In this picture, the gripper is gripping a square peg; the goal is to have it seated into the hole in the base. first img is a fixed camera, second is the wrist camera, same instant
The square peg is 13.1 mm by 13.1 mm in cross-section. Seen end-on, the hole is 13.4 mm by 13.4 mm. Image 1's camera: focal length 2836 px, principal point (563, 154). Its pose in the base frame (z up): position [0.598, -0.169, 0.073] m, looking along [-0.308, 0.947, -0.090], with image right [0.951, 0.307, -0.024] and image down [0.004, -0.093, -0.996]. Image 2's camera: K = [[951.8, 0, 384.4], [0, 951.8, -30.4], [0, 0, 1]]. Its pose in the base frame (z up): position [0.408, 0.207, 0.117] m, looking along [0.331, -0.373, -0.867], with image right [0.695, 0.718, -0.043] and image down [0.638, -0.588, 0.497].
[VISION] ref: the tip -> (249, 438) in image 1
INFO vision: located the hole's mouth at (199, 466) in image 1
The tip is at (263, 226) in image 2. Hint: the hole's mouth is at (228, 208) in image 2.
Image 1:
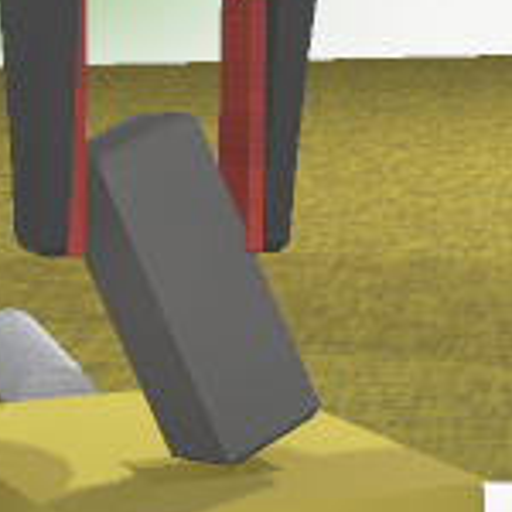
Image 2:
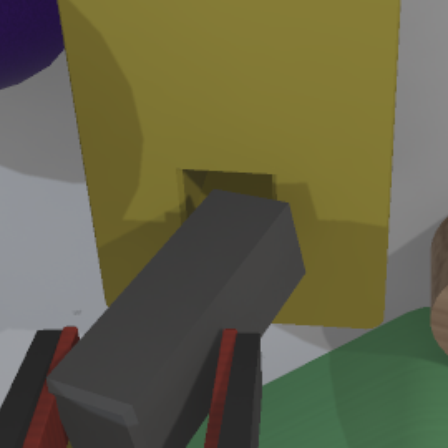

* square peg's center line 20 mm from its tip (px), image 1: (179, 280)
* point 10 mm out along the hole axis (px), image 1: (196, 377)
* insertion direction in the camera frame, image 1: [0.02, 1.00, 0.09]
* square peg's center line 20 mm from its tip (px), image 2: (185, 325)
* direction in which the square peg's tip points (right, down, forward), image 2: [0.41, -0.44, 0.80]
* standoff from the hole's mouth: 0.0026 m
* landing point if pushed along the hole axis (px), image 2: (265, 213)
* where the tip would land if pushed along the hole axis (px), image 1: (249, 461)

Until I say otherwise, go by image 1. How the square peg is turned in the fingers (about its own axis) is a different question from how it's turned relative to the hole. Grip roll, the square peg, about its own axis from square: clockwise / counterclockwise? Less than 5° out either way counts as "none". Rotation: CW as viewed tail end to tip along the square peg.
counterclockwise

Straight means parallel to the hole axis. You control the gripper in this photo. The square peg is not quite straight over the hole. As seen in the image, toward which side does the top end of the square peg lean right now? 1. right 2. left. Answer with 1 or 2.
2

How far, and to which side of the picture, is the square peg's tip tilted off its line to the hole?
21° to the right

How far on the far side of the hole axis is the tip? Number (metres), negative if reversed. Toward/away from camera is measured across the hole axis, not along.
0.0013

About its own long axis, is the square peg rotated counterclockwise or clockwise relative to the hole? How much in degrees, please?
12° counterclockwise

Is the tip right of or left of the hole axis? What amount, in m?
0.0056 m right

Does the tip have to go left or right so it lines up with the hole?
left

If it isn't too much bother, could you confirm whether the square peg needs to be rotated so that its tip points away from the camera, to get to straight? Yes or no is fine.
No

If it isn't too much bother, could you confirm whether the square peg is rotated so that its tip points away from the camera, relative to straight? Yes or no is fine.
Yes
